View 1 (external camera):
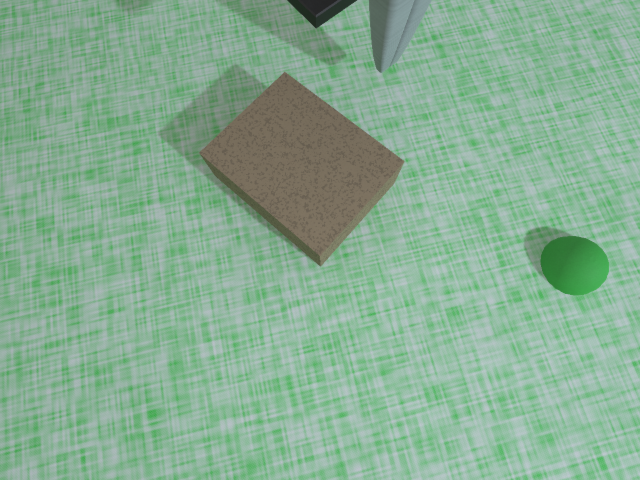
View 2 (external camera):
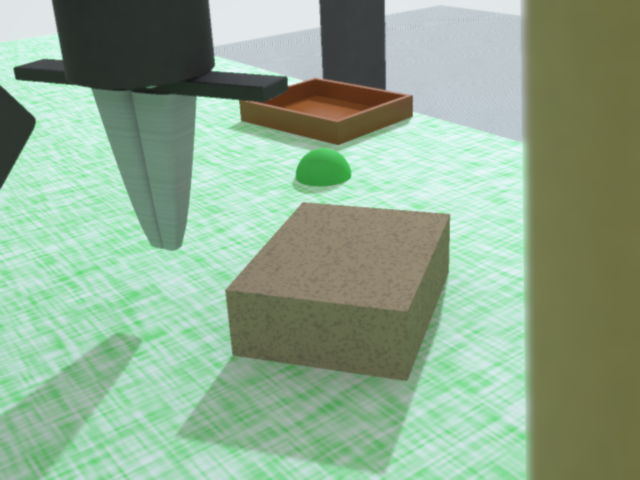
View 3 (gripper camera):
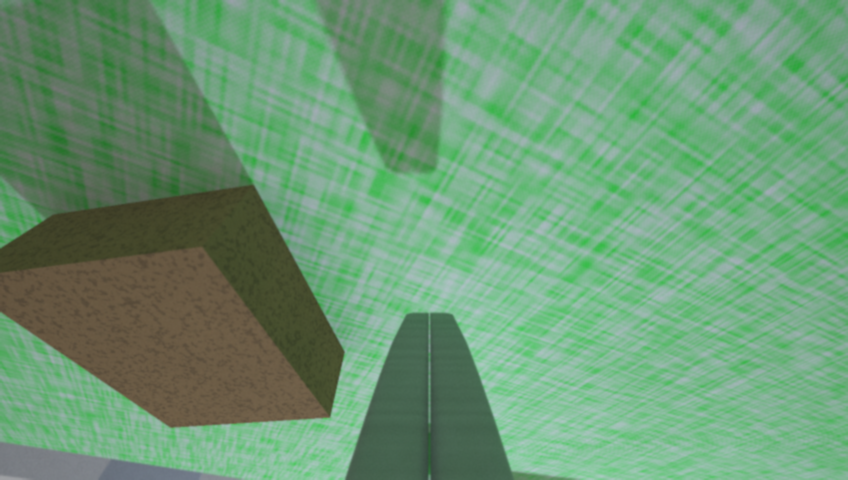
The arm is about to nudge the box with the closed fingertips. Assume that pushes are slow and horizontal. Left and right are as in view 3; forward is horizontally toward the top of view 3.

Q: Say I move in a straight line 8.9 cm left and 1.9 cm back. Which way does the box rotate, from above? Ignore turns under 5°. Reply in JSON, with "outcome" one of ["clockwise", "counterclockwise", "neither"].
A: {"outcome": "neither"}

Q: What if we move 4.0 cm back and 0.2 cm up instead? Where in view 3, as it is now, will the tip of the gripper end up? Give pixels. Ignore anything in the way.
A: (428, 385)

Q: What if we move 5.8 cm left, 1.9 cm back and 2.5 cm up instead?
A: (232, 423)

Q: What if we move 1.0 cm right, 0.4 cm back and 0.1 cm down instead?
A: (459, 320)

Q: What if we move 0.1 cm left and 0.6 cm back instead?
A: (426, 327)

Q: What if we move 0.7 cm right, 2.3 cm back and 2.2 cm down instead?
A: (445, 308)

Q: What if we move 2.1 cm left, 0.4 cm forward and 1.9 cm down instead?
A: (370, 266)
